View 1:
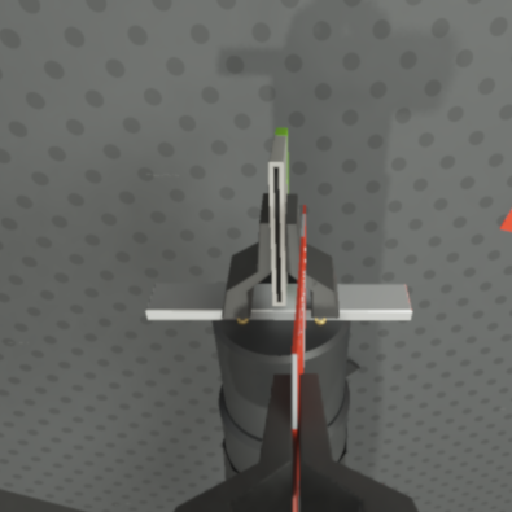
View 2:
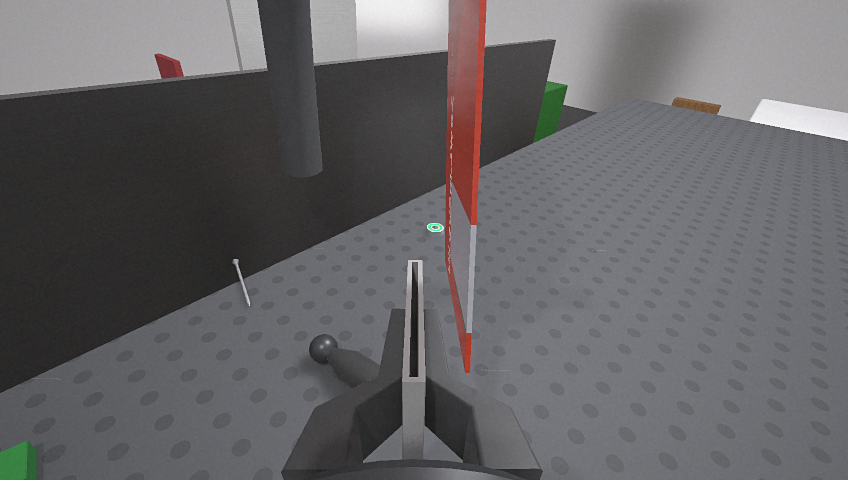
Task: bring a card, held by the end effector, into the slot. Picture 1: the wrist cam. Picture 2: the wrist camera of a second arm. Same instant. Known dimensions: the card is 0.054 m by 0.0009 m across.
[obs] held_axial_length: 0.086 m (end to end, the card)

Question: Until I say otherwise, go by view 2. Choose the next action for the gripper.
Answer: Swing the card's rear end 3° towards the camera, pivoting on its tip. Move the card 10.3 mm left and 9.8 mm away from the camera. Then push it straight in.
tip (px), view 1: (304, 275)
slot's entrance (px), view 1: (277, 239)
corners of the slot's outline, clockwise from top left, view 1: (273, 167), (279, 167), (281, 302), (276, 302)
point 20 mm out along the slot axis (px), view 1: (274, 266)
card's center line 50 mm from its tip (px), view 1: (299, 357)
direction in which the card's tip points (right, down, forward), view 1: [-0.03, -0.46, 0.89]
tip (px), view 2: (453, 300)
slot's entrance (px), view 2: (414, 305)
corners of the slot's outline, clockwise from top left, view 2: (412, 262), (418, 262), (418, 375), (409, 375)
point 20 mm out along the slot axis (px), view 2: (415, 240)
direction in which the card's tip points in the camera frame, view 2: [0.00, 0.94, 0.34]
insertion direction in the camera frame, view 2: [-0.02, 0.92, 0.40]
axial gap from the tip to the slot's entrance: 8.3 mm
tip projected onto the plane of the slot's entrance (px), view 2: (452, 328)
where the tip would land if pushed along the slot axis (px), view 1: (304, 264)
